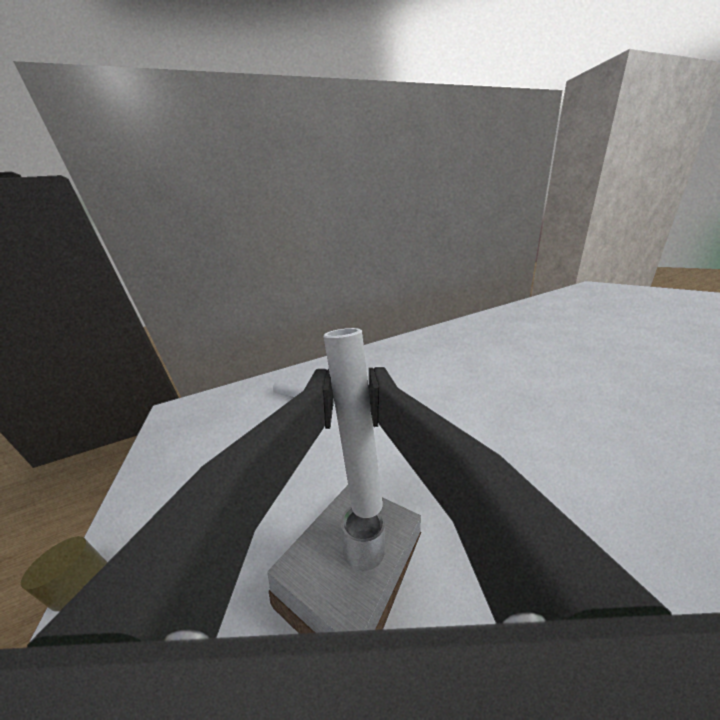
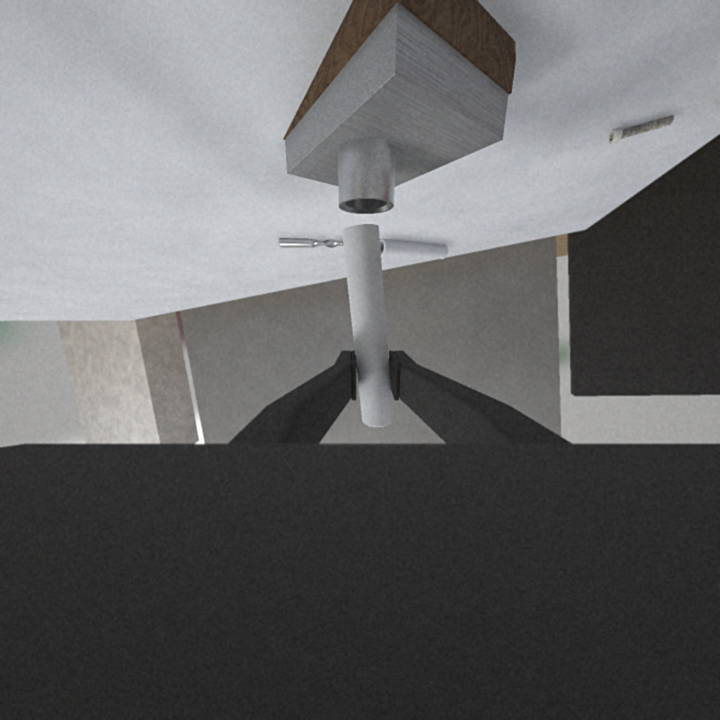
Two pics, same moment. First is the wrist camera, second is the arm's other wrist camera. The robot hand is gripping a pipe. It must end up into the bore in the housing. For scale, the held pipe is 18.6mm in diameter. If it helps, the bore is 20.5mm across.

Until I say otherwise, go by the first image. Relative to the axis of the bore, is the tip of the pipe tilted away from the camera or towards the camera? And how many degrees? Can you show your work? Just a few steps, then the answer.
If it were straight, the pipe would be seen about 45° from end-on
It's seen about 44° from end-on
Its back end leans 45 - 44 = 1° towards the camera, so its tip points away from the camera
Answer: away, 1 degree
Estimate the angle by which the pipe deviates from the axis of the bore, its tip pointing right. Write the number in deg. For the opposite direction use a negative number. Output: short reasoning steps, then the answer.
Tip at (367, 504)
50 mm back along its center line: (356, 432)
If it were straight, that would be at (366, 431)
The difference has a component of 9.4 px left
At about 1.83 px/mm, that's 9.4 / 1.83 = 5.1 mm
Its back end leans asin(5.1 / 50) = 6° that way, so its tip points right
Answer: 6
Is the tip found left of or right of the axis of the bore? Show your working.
Tip at (367, 504), bore at (363, 521)
Gap along the axis ≈ 9.1 mm
Pushed straight in, it lands at (367, 516)
Its miss has a component of 4.2 px right
Scale that way ≈ 1.65 px/mm
Offset = 4.2 / 1.65 = 2.5 mm
Answer: right
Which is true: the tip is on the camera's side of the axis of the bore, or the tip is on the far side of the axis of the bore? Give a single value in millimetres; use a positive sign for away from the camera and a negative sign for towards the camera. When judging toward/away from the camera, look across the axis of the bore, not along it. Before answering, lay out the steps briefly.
The first image: tip at (367, 504), bore at (363, 521)
The second image: tip at (360, 229), bore at (366, 206)
Let g be the gap along the axis, d the offset away from the first image's camera, and s the offset to the right in the first image
s ≈ 2.6 mm
In the first image it looks 8.5 mm out along the axis: 0.67 g + 0.74 d - 0.01 s = 8.5
In the second image it looks 9.6 mm out along the axis: 0.97 g + 0.25 d - 0.02 s = 9.6
Solving: g = 9.1 mm, d = 3.3 mm
Answer: 3.3
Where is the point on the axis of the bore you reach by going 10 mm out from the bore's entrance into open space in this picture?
(362, 507)
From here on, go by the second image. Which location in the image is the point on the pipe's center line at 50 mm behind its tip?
(369, 328)
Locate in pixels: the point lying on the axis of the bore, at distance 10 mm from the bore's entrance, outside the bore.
(365, 229)
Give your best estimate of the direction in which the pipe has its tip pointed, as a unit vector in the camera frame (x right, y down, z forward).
[-0.10, -0.96, -0.25]
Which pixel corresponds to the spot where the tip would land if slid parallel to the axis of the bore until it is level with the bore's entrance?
(360, 208)
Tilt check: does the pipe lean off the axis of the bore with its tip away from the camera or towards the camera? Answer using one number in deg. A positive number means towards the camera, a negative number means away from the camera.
-1
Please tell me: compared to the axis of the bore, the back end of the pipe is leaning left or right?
right
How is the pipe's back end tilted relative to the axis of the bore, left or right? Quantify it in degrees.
right, 6 degrees
